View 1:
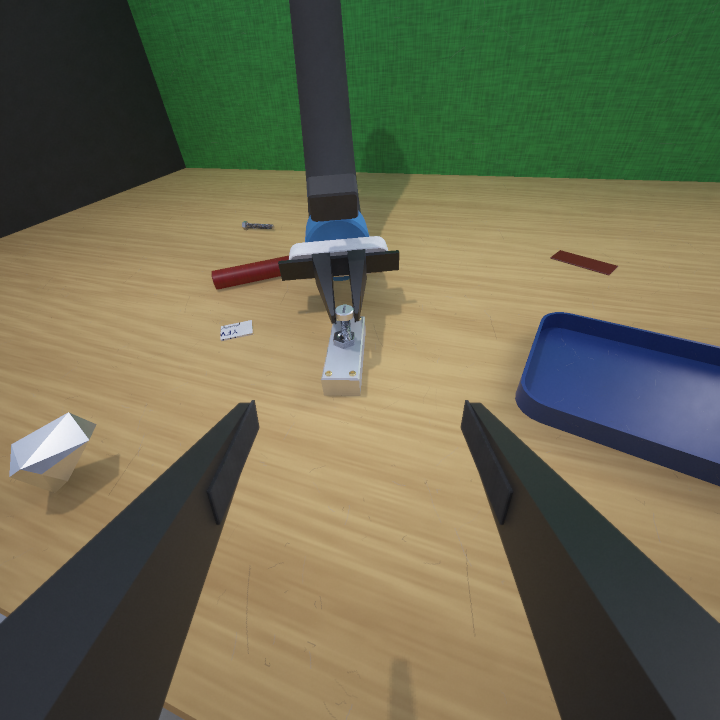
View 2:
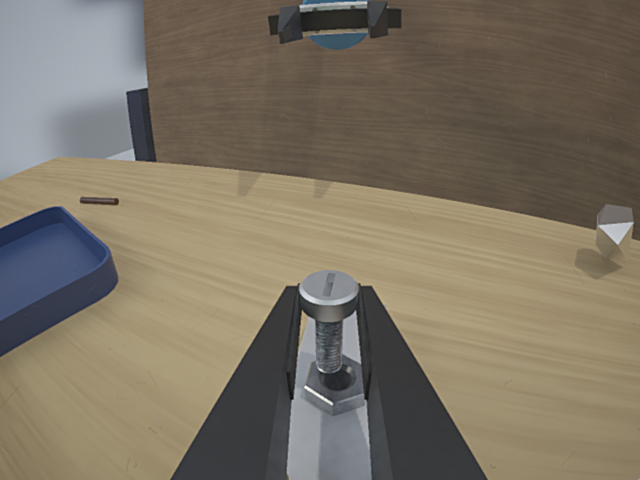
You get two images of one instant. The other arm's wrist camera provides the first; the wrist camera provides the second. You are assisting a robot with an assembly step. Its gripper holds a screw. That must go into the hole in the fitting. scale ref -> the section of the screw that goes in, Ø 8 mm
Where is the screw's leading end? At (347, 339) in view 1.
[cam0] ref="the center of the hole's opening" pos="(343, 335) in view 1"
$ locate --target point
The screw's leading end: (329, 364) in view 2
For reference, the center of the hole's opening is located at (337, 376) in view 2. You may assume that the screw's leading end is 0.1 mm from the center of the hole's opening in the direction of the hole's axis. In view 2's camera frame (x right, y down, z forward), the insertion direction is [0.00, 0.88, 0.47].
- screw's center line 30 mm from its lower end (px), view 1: (344, 309)
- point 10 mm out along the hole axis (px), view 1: (342, 326)
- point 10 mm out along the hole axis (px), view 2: (338, 354)
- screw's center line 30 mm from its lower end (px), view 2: (329, 284)
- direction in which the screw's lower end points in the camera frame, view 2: [0.00, 0.88, 0.47]
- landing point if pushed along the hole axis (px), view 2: (329, 364)
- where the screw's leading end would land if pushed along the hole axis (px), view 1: (347, 339)

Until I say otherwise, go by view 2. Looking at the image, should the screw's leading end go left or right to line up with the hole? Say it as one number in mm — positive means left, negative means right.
-3

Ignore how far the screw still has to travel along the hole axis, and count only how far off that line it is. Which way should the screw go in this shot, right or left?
It should go right.

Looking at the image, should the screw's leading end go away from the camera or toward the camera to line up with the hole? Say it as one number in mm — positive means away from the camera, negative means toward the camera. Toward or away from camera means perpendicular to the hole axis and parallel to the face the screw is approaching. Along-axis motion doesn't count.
-5

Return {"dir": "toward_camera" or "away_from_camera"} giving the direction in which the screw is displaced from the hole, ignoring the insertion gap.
{"dir": "away_from_camera"}

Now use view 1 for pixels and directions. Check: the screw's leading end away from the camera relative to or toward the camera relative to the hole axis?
toward

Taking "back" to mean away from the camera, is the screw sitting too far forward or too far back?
too far forward
